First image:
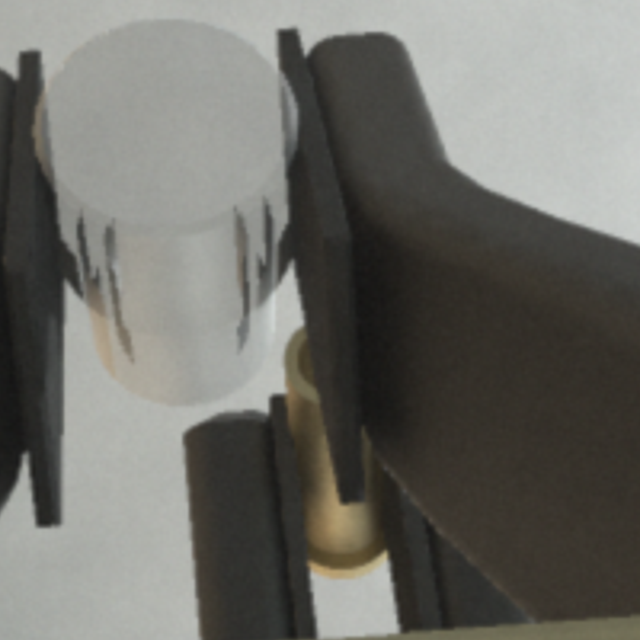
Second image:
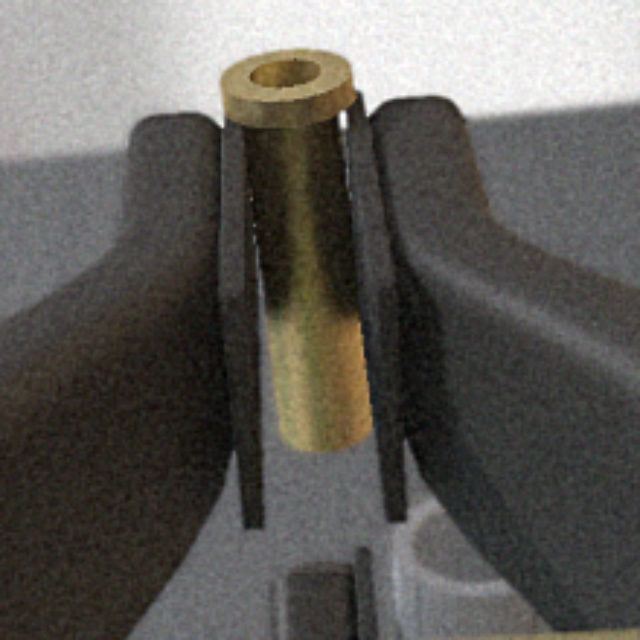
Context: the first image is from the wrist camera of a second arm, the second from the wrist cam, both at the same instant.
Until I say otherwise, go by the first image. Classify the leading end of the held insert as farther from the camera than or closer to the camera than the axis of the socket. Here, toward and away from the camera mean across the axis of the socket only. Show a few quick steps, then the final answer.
The first image: leading end at [332, 360], socket at [183, 322]
The second image: leading end at [326, 425], socket at [473, 541]
Let g be the gap along the axis, d the offset away from the first image's camera, and s the offset to the right in the first image
s ≈ 10.1 mm
In the first image it looks 3.5 mm out along the axis: 0.48 g - 0.88 d + 0.07 s = 3.5
In the second image it looks 8.1 mm out along the axis: 0.8 g + 0.6 d - 0.11 s = 8.1
Solving: g = 9.9 mm, d = 2.2 mm
So: farther
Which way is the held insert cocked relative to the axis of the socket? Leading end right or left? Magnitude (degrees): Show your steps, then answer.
Leading end at [332, 360]
20 mm back along its center line: [338, 480]
If it were straight, that would be at [328, 480]
The difference has a component of 9.3 px right
At about 12.83 px/mm, that's 9.3 / 12.83 = 0.7 mm
Its tail end leans asin(0.7 / 20) = 2° that way, so its leading end points left
So: left, 2 degrees
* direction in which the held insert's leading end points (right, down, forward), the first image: [-0.13, -0.65, -0.75]
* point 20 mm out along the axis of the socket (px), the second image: [463, 306]
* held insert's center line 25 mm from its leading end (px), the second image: [290, 117]
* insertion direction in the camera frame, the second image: [0.09, 0.94, 0.33]
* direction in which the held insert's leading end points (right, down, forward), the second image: [0.13, 0.94, 0.32]
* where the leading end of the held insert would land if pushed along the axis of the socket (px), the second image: [334, 537]
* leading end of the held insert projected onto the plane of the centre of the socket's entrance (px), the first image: [334, 290]
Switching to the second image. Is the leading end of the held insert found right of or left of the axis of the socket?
left
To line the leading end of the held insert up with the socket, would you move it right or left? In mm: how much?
right, 10.4 mm
